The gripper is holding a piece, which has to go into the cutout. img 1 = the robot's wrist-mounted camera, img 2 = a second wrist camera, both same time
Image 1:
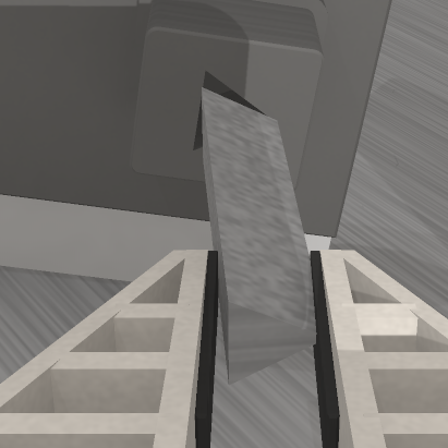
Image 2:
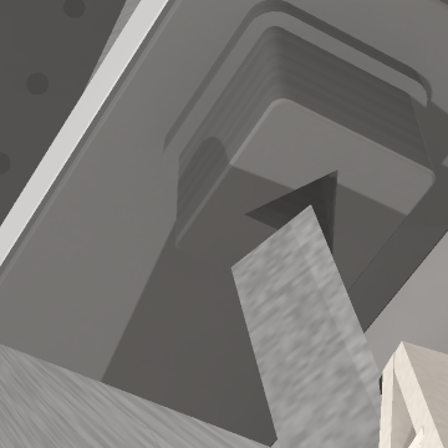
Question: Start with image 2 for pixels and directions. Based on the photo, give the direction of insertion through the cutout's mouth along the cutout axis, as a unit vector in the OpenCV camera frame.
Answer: [-0.08, -0.44, 0.89]
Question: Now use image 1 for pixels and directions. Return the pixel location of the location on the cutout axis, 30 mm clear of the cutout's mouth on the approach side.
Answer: (224, 233)
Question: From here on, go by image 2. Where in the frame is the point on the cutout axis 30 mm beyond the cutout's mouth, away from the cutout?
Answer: (330, 421)
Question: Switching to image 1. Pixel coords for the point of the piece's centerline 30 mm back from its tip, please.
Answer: (253, 285)
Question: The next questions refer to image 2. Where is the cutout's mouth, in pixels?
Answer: (304, 213)
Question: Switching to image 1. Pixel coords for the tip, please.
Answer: (227, 123)
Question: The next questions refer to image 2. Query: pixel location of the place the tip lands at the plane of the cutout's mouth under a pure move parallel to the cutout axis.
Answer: (284, 204)
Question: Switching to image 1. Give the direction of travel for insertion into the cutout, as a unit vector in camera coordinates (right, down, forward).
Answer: [-0.02, -0.43, 0.90]
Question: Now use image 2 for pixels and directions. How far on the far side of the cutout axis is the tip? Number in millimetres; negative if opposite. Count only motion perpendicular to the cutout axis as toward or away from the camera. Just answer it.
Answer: -1.6
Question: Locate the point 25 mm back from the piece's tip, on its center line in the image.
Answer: (351, 431)
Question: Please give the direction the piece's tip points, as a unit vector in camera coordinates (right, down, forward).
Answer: [-0.23, -0.41, 0.88]
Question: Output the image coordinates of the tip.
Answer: (288, 252)
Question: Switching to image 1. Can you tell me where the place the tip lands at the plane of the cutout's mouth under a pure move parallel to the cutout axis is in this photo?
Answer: (227, 96)
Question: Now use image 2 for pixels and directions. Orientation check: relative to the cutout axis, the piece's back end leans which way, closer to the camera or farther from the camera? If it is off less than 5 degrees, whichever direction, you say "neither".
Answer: neither
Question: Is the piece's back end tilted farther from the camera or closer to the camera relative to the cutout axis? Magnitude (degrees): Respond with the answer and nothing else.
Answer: closer, 1 degree
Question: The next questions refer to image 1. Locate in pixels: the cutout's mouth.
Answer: (224, 114)
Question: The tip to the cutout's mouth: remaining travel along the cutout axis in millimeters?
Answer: 8.4 mm
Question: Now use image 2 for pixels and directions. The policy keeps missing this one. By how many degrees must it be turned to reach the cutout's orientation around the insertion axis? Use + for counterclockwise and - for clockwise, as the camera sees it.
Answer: -9°
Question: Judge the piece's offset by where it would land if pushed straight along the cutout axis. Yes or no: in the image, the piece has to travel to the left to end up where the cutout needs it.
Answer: No
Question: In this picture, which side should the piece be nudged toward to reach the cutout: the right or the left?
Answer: It should be nudged toward the right.
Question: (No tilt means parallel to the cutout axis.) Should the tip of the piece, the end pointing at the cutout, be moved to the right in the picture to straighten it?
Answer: Yes
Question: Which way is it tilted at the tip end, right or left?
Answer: left
